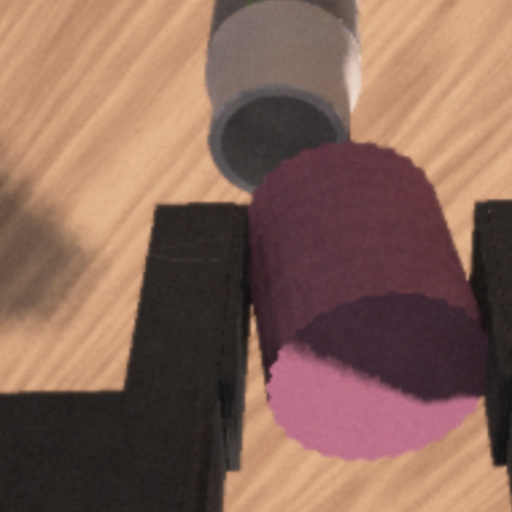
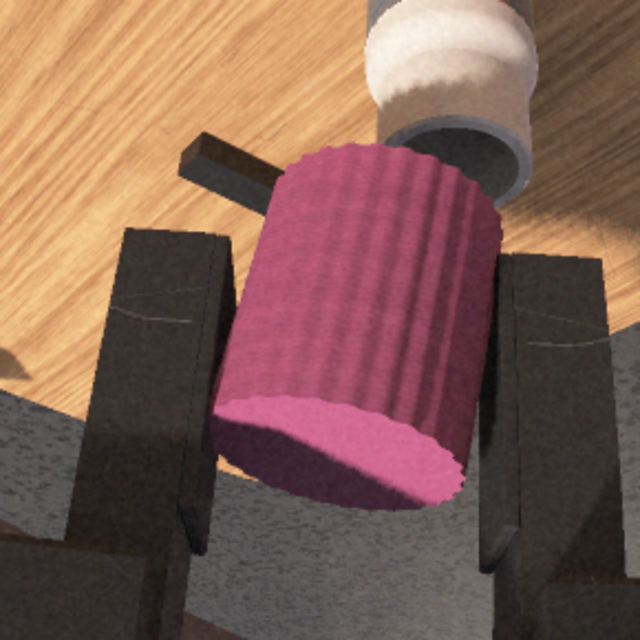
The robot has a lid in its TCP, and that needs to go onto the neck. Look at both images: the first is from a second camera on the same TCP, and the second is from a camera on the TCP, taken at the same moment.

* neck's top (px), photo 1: (279, 144)
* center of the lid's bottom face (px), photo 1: (341, 223)
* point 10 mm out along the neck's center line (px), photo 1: (277, 189)
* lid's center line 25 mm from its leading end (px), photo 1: (375, 356)
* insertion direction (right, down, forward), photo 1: [-0.03, -0.57, 0.82]
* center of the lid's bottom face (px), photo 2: (386, 220)
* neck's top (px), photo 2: (454, 170)
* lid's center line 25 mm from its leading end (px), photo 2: (340, 423)
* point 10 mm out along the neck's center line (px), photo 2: (455, 238)
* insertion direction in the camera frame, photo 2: [0.08, -0.83, 0.55]
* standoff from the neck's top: 11.4 mm
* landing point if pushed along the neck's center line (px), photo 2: (389, 141)
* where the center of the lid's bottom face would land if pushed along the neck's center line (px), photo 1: (340, 171)

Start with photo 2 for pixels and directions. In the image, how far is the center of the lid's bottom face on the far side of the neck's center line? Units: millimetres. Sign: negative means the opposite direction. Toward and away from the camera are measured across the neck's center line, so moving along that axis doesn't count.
-5.3

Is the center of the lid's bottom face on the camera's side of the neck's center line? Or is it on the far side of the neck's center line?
camera's side

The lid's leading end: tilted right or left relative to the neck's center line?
right

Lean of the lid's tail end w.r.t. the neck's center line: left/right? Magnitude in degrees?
left, 9°

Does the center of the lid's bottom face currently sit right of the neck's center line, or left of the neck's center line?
left

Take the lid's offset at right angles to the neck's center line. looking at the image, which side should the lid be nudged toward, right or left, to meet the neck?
right

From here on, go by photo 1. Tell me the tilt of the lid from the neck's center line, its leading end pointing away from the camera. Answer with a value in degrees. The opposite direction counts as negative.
1
